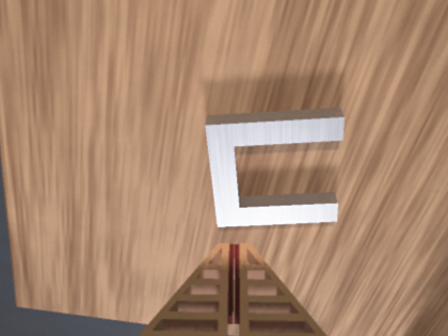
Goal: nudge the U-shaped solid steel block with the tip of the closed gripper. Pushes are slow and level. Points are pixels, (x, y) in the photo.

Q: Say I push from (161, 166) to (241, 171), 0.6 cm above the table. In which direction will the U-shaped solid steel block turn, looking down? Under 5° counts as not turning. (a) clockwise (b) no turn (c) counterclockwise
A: b
